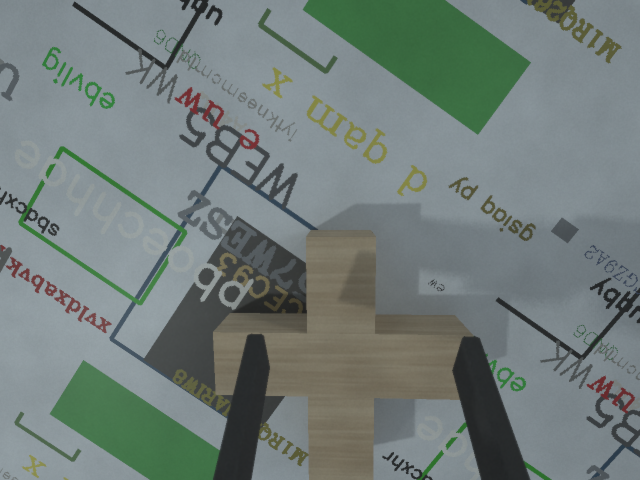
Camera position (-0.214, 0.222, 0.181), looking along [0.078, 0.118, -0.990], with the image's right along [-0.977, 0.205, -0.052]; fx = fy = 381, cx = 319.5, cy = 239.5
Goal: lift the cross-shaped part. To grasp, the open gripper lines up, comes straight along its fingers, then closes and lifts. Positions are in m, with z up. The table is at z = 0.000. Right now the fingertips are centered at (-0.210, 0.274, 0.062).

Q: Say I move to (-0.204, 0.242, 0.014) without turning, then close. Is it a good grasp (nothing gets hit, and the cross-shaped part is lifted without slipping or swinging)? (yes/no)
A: yes

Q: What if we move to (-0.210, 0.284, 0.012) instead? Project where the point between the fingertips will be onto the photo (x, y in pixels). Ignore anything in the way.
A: (359, 325)

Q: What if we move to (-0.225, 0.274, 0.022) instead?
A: (388, 305)

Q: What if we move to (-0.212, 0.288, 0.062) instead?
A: (371, 388)

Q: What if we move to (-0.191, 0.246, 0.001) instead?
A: (302, 250)
